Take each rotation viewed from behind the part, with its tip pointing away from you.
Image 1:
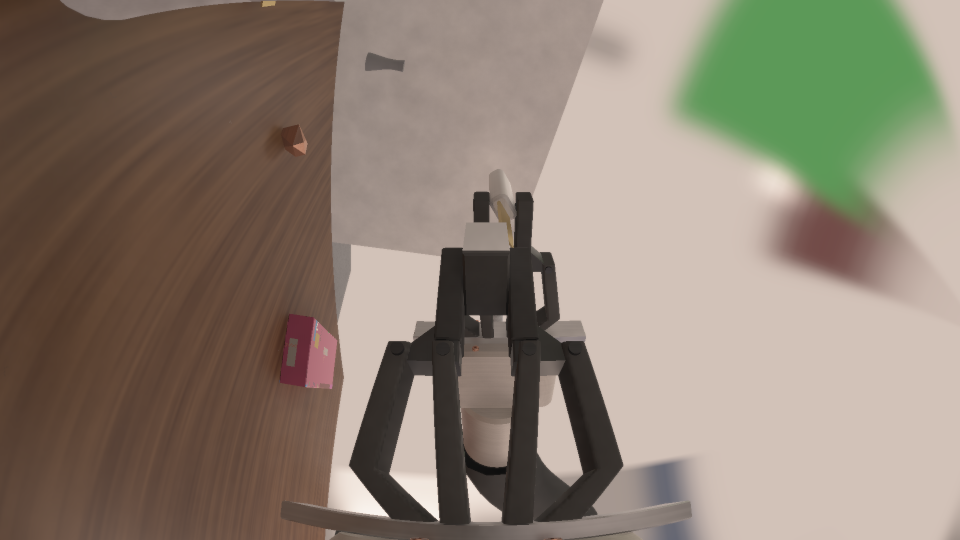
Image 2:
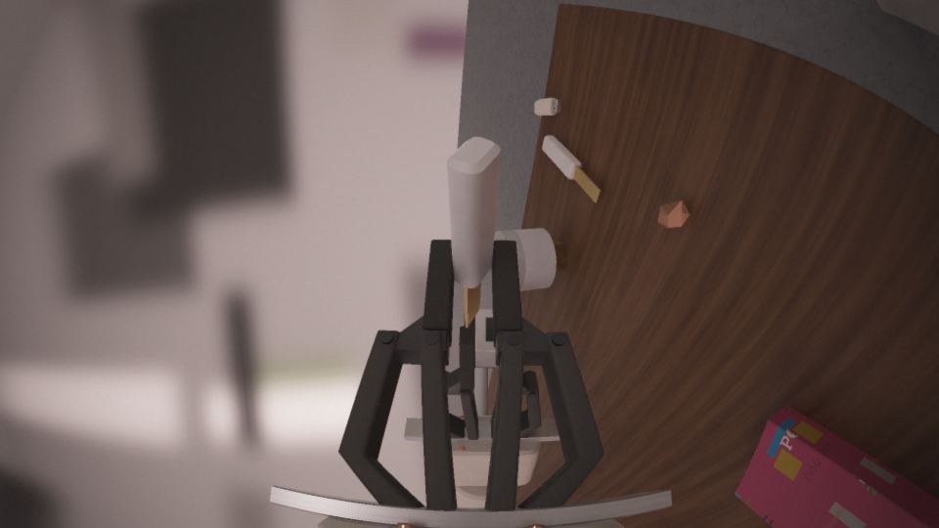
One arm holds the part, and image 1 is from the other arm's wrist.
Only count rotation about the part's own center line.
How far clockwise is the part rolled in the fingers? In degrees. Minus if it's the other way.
29

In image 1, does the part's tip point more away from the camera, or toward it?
Toward

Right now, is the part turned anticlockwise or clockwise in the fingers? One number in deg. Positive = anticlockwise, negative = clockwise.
-29
